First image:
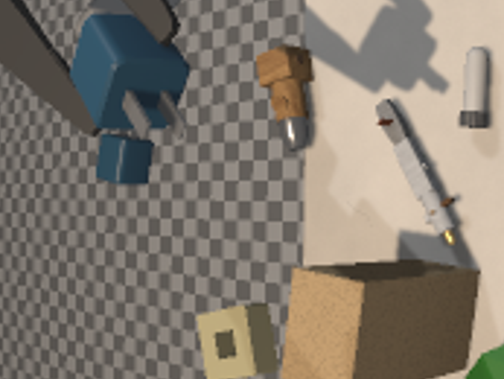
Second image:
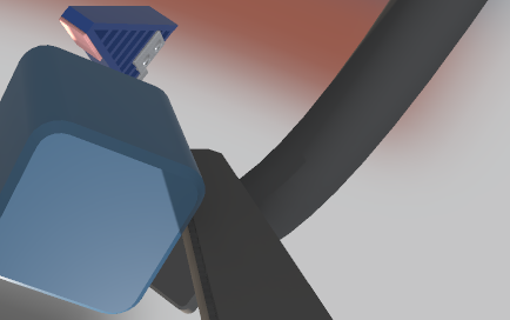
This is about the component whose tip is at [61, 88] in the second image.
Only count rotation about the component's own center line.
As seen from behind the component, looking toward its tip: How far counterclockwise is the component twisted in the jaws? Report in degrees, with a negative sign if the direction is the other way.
-23
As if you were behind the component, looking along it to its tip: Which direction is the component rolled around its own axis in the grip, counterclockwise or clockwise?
clockwise
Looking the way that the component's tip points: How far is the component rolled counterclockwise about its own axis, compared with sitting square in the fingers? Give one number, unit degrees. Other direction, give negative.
-23
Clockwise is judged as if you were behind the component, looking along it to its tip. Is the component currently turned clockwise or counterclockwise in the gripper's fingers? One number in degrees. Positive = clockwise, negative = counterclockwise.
23
